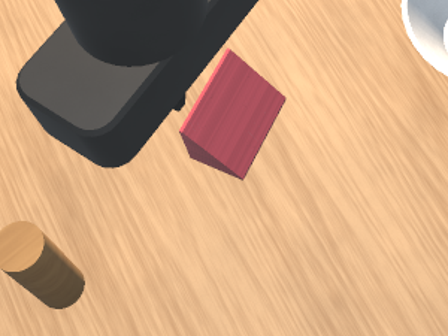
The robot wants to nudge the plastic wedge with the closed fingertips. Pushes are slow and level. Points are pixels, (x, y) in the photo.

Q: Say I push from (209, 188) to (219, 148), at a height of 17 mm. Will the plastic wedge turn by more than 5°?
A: No
